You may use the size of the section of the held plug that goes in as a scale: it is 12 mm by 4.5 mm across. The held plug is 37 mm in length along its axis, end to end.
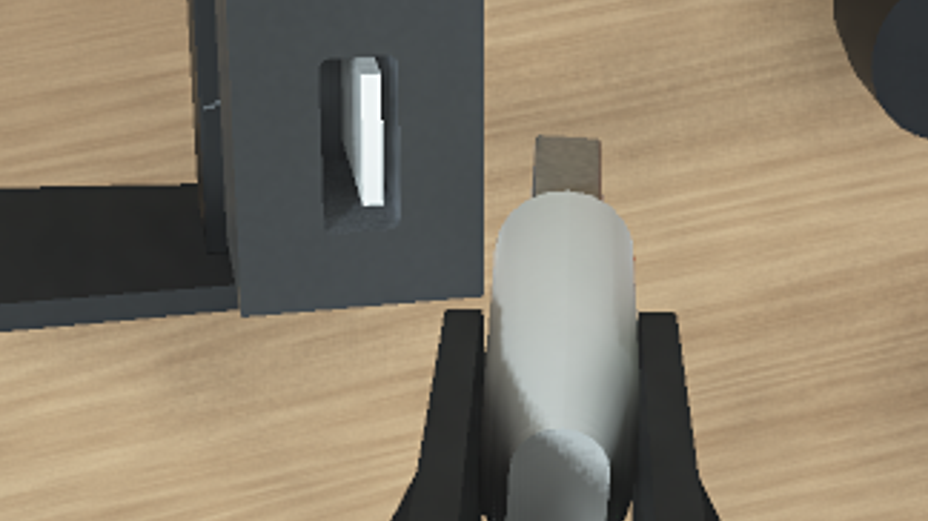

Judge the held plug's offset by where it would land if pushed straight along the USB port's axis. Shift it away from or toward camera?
Toward

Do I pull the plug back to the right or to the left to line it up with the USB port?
left

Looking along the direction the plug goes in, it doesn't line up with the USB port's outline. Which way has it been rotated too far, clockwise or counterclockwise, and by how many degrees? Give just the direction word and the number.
clockwise 2.8

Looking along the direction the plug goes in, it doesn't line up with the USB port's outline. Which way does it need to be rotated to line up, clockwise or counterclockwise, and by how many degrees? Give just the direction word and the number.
counterclockwise 2.8

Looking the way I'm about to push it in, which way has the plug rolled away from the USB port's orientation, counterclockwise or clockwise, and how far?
Clockwise, 2.8°.

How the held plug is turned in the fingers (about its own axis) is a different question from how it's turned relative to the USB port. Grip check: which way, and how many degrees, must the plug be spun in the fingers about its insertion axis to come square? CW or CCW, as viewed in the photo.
CCW 2.8°

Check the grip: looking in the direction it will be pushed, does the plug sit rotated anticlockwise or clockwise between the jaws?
It sits rotated clockwise between the jaws.

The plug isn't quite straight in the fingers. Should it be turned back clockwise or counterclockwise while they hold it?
It should be turned back counterclockwise, 2.8 degrees.

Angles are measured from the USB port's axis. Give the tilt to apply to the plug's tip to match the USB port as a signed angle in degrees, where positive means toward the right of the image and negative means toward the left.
-11.9°

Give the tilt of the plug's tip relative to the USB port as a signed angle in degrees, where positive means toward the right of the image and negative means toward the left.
+11.9°

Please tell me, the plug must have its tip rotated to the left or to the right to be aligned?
To the left.

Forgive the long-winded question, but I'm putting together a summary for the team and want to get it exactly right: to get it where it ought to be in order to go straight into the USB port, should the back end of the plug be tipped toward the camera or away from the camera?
Away

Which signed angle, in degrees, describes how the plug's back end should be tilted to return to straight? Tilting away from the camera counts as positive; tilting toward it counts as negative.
+5.4°

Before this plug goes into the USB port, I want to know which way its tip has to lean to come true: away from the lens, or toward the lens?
Toward the lens
